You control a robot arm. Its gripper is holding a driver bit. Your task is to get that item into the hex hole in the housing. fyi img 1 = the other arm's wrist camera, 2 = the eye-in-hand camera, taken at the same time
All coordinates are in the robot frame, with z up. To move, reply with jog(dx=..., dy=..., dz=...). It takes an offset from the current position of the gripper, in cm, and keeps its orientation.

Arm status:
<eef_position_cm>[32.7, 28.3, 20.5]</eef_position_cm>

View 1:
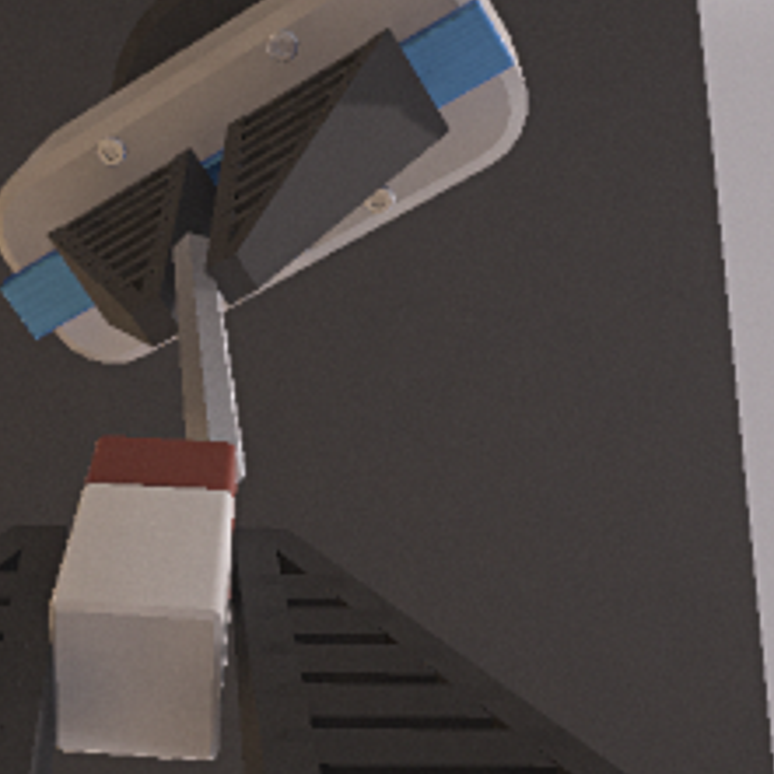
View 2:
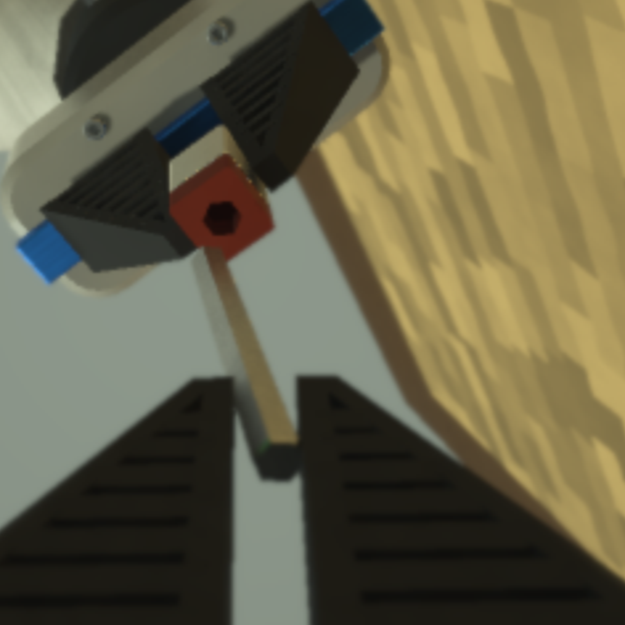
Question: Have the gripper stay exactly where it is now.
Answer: jog(dx=0.0, dy=0.0, dz=0.0)
